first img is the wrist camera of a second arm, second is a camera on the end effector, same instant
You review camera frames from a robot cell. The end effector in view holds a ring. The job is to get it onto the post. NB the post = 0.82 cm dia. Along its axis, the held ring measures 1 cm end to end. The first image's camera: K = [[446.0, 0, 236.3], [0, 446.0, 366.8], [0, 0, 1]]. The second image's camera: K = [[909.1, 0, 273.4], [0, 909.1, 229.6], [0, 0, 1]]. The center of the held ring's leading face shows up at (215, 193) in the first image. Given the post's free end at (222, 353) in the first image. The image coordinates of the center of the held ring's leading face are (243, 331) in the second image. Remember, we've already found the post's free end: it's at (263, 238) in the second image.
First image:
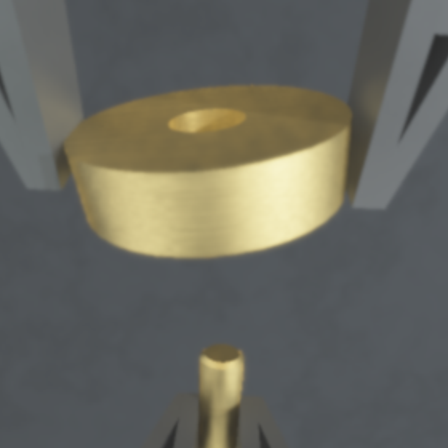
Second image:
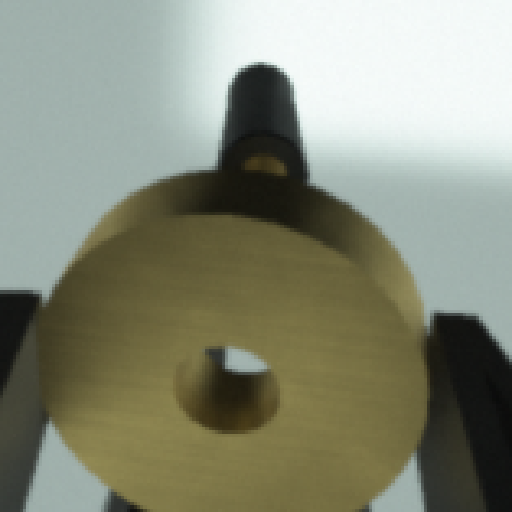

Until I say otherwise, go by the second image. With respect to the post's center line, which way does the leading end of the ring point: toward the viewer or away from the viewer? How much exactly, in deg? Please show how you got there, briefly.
Leading end at (243, 331)
10 mm back along its center line: (226, 391)
If it were straight, that would be at (242, 378)
The difference has a component of 14.2 px away from the viewer
At about 9.37 px/mm, that's 14.2 / 9.37 = 1.5 mm
Its tail end leans asin(1.5 / 10) = 9° that way, so its leading end points toward the viewer
Final answer: toward, 9°
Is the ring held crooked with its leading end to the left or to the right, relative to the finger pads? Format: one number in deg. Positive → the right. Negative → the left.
8
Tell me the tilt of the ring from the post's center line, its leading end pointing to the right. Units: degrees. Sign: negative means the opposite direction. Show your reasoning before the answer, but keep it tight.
Leading end at (243, 331)
10 mm back along its center line: (226, 391)
If it were straight, that would be at (242, 378)
The difference has a component of 15.6 px to the left
At about 10.62 px/mm, that's 15.6 / 10.62 = 1.5 mm
Its tail end leans asin(1.5 / 10) = 9° that way, so its leading end points to the right
Final answer: 9
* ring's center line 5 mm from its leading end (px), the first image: (211, 158)
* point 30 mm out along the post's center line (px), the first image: (231, 180)
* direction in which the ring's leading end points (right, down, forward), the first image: [0.08, 0.72, 0.69]
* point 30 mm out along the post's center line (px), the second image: (265, 340)
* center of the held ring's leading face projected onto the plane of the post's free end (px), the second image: (246, 238)
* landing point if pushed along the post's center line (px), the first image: (210, 352)
